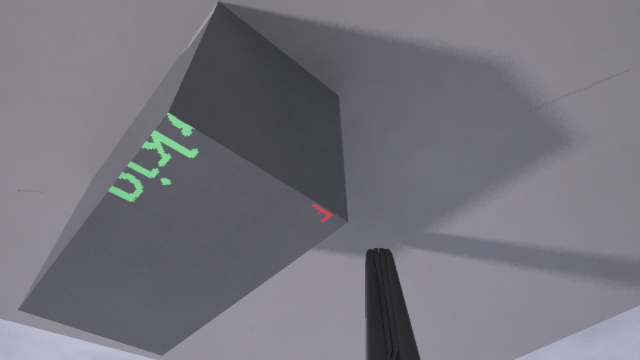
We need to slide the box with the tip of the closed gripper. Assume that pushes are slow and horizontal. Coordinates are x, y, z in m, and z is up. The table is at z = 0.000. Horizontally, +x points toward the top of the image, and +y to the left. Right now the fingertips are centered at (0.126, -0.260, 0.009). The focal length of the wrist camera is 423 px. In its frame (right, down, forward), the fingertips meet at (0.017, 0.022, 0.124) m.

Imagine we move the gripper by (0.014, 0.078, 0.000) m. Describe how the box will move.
It slides, and turns clockwise by about 35° (seen from above).
